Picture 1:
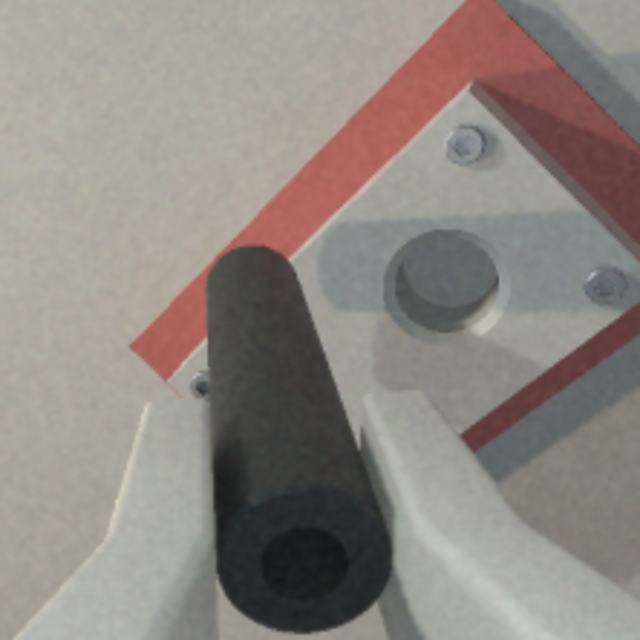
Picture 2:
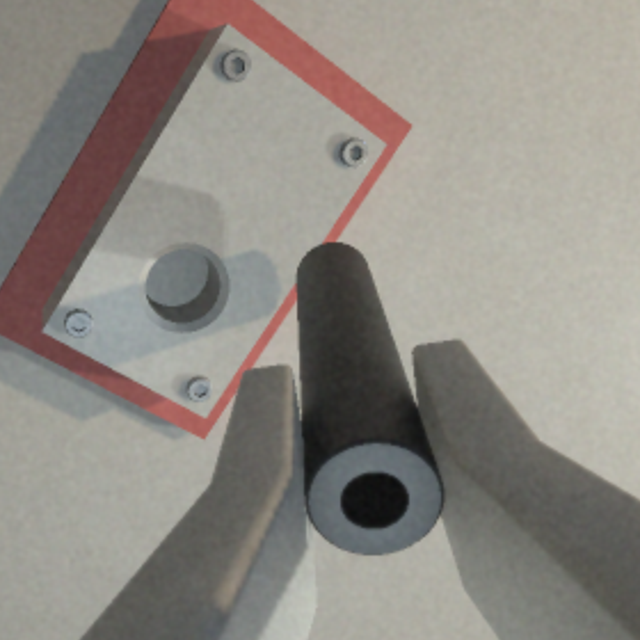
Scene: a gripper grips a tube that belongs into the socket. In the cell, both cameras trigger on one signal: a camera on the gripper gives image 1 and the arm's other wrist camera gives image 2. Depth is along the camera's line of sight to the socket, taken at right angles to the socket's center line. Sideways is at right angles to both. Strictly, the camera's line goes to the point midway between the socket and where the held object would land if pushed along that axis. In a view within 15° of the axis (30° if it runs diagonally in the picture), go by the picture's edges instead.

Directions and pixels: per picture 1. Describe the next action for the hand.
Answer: Tilt the tube's back end 15° to the left and 8° away from the viewer, pivoting on its tip. Move the tube 27 mm to the right and 11 mm toward the viewer. Then slide it straight in.
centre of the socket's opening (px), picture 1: (445, 288)
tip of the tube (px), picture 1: (252, 290)
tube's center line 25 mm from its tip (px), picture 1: (261, 341)
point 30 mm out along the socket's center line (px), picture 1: (429, 351)
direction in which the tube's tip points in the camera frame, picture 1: [0.07, -0.40, 0.92]
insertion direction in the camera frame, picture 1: [0.35, -0.40, 0.85]
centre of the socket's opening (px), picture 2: (184, 288)
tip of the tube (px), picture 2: (332, 277)
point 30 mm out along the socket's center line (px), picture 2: (212, 330)
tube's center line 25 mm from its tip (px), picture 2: (340, 319)
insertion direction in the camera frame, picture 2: [-0.22, -0.33, 0.92]
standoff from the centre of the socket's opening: 11 mm
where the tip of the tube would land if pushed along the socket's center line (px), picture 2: (315, 265)
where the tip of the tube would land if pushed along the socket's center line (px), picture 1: (267, 271)
